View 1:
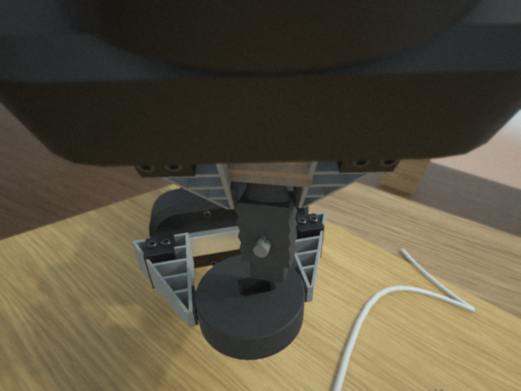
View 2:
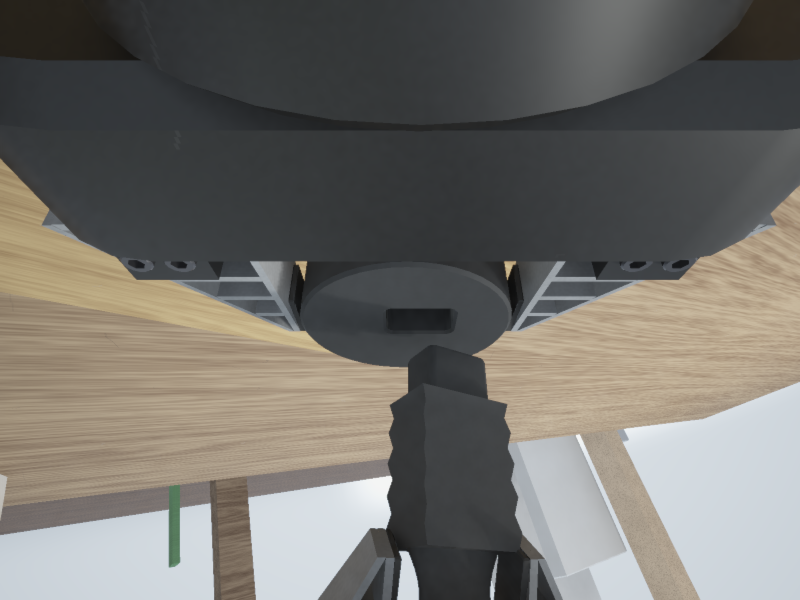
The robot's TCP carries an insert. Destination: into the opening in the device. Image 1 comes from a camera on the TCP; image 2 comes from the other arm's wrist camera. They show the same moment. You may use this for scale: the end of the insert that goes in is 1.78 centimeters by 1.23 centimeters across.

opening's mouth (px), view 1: x=255, y=283
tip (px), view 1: x=270, y=272
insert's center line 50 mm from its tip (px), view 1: x=266, y=185
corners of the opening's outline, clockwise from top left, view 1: x=237, y=278, x=269, y=272, x=275, y=289, x=241, y=295
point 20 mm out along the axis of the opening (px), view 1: x=254, y=255
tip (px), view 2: x=446, y=360
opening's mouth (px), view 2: x=419, y=321
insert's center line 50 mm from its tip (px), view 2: x=455, y=581
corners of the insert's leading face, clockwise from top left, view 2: x=407, y=361, x=431, y=343, x=485, y=359, x=459, y=375
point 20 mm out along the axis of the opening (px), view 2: x=421, y=392
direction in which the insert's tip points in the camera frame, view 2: [0.02, -0.83, 0.55]
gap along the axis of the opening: 9.6 mm
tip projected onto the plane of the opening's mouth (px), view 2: x=444, y=328
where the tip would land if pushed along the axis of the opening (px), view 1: x=270, y=286

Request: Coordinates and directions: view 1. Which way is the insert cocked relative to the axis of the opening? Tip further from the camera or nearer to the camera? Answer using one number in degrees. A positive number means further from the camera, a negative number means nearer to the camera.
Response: -1.5

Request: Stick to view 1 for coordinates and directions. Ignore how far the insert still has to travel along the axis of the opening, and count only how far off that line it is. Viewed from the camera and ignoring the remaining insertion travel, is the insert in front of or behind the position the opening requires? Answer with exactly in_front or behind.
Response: in_front

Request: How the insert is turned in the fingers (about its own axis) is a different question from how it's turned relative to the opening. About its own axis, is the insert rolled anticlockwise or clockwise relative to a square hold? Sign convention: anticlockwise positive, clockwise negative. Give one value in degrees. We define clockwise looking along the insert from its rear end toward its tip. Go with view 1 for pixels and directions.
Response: -16.5

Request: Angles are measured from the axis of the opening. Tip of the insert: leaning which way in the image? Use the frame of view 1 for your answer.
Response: Right

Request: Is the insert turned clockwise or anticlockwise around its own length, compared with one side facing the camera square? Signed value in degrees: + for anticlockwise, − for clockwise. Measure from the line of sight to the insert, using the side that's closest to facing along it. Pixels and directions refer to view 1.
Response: -16.4

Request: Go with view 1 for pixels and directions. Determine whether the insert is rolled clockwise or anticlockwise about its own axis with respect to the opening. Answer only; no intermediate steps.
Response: clockwise

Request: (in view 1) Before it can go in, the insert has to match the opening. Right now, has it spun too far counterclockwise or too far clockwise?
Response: clockwise
